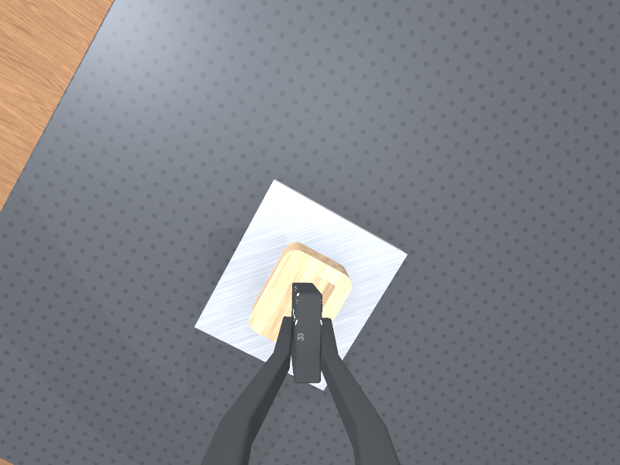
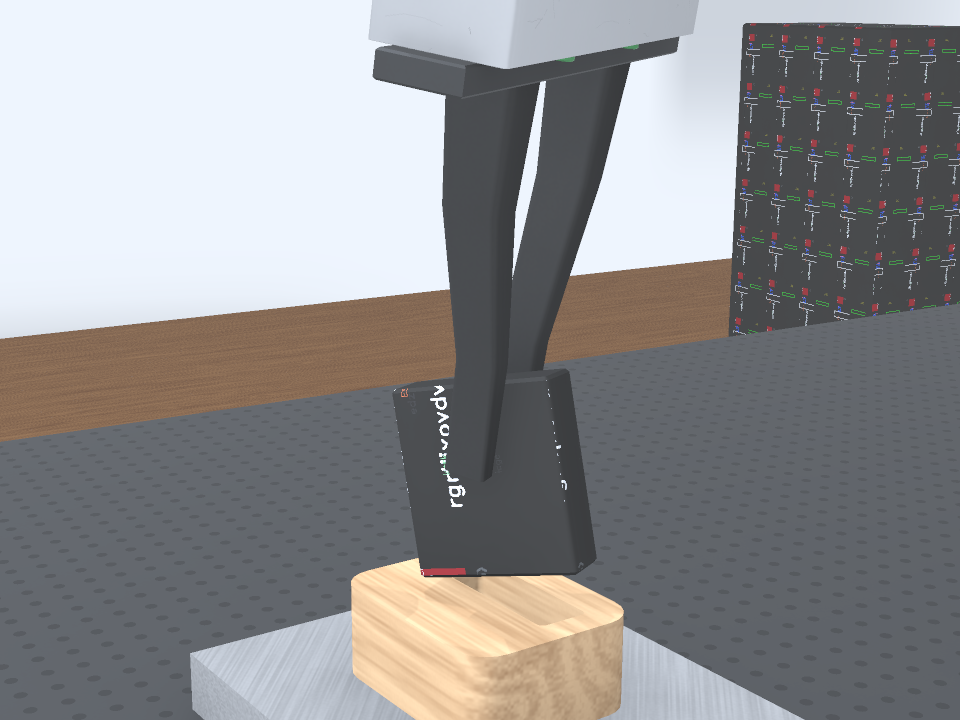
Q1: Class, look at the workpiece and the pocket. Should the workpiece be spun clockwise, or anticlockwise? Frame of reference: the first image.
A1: clockwise

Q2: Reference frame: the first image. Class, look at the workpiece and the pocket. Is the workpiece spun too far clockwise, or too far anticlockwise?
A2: anticlockwise

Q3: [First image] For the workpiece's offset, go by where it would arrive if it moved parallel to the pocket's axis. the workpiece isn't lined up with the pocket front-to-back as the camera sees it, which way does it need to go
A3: forward, toward the camera

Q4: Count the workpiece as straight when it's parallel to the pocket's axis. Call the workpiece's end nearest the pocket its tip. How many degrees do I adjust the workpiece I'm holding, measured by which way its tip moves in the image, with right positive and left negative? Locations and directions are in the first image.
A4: 4°

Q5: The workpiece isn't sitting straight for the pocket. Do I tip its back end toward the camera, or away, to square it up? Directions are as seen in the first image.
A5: Away

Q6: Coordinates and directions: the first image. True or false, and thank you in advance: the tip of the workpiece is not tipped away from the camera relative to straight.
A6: False

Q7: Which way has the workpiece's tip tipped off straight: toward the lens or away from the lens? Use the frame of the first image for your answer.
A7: Away from the lens, by 11°.

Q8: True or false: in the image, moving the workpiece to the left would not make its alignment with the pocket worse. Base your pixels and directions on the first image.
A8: False

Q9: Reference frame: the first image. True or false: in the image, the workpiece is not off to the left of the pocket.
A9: False
